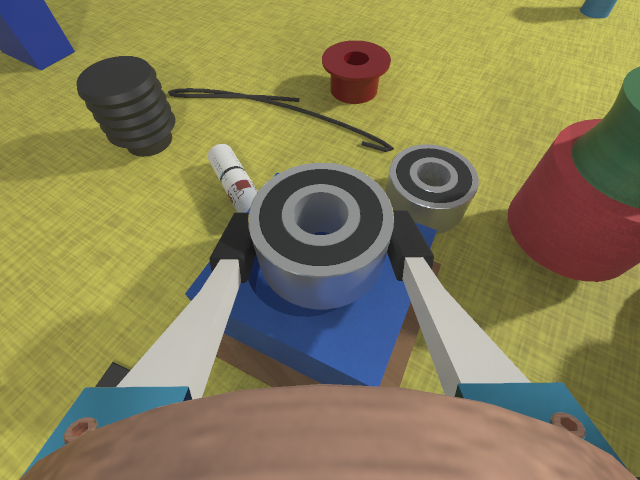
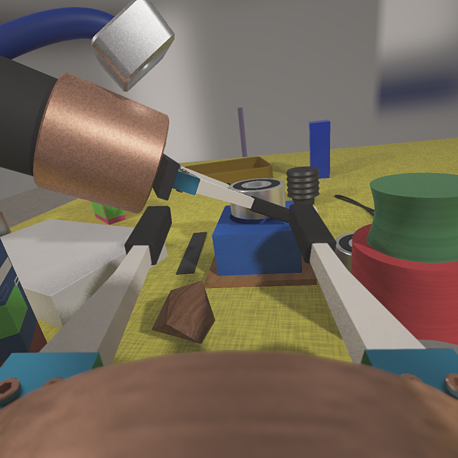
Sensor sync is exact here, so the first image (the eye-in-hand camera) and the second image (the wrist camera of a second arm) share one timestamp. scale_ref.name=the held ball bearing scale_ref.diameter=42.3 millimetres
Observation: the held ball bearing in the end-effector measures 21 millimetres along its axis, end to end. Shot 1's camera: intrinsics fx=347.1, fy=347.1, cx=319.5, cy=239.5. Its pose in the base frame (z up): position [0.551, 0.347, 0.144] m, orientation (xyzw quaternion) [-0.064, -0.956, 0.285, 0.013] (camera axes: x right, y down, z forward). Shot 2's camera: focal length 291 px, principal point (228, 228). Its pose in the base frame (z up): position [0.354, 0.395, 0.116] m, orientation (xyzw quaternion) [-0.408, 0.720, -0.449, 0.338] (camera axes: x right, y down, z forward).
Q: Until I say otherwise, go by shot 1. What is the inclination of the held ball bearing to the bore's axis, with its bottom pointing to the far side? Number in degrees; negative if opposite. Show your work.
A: If it were straight, the held ball bearing would be seen about 31° from end-on
It's seen about 33° from end-on
Its top leans 33 - 31 = 2° to the far side, so its bottom points to the near side
So: -2
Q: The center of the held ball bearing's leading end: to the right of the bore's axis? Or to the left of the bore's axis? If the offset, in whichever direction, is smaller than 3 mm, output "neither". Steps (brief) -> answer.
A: Bottom at (321, 251), bore at (306, 258)
Gap along the axis ≈ 5.1 mm
Pushed straight in, it lands at (321, 258)
Its miss has a component of 15.2 px right
Scale that way ≈ 2.84 px/mm
Offset = 15.2 / 2.84 = 5.4 mm
So: Right
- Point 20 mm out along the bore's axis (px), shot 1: (303, 225)
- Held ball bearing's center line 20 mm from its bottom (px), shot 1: (320, 214)
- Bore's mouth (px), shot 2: (255, 214)
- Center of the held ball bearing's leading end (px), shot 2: (258, 210)
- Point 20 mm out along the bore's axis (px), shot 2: (253, 190)
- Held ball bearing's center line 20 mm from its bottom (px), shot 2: (256, 185)
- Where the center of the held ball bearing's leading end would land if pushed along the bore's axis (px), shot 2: (258, 216)
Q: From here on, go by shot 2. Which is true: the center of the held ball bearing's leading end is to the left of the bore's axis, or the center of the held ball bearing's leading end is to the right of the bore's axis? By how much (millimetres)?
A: Right, 2.1 mm
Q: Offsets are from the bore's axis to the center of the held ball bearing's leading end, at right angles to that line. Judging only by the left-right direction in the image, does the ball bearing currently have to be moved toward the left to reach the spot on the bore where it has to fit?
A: Yes
